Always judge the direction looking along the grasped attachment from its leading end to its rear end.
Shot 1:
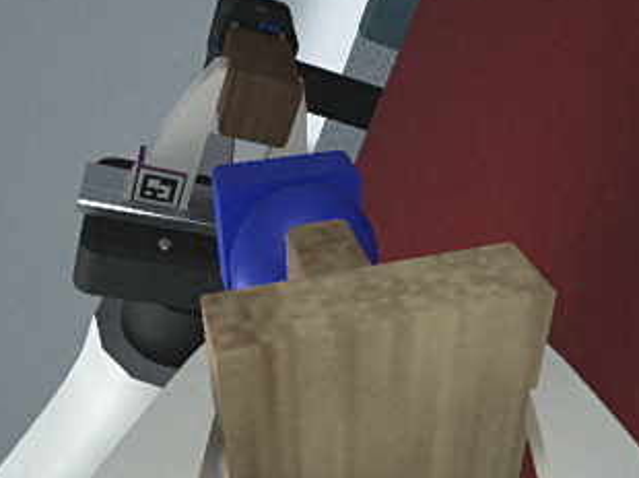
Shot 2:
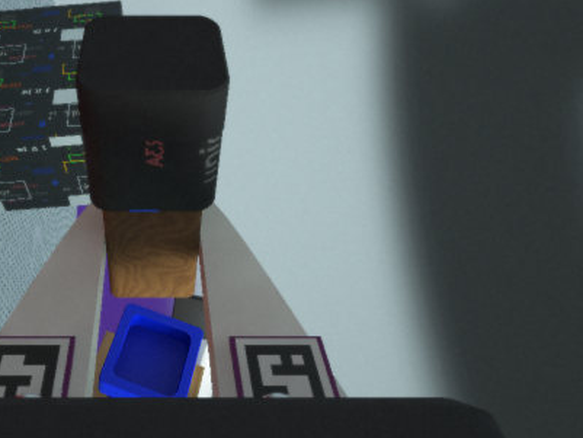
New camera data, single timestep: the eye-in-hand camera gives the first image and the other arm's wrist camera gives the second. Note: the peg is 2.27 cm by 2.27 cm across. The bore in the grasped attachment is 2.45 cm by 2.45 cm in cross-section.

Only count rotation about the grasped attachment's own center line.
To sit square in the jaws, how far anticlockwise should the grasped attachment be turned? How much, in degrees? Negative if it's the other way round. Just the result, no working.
-2
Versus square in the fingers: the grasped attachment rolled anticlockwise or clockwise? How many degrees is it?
Anticlockwise, 2°
